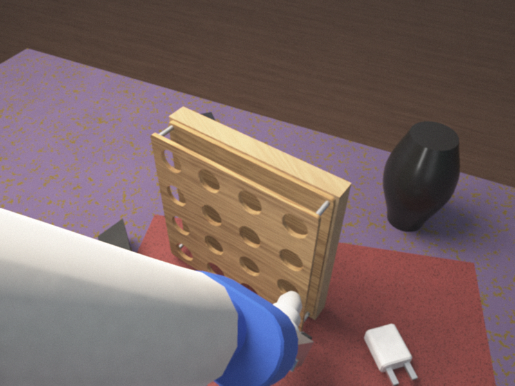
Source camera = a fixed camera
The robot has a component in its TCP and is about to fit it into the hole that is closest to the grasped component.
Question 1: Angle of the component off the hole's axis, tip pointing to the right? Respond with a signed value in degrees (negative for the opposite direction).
-9
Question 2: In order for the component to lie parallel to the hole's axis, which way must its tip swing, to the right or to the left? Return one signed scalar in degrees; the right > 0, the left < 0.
9
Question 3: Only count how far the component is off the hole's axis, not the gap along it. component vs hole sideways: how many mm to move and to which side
9.6 mm, left
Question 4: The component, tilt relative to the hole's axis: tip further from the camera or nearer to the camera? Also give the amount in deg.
Further, 11 deg
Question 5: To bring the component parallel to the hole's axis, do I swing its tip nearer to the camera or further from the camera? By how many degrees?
Nearer, 11 deg
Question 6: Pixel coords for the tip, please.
[293, 296]
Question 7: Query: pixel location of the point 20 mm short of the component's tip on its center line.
[287, 310]
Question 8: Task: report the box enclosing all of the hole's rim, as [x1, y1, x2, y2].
[276, 279, 298, 298]
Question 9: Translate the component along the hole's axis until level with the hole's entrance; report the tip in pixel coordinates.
[294, 295]
